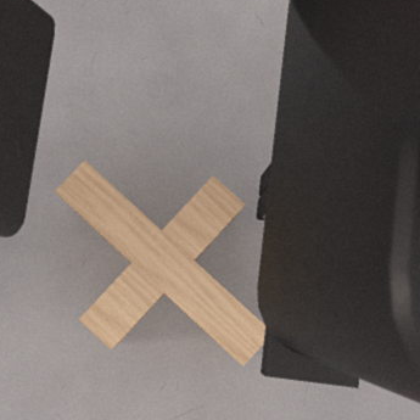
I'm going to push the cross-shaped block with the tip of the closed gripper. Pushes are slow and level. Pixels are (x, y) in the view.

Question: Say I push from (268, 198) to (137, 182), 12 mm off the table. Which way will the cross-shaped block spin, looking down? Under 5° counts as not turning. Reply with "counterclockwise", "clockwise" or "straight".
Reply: counterclockwise
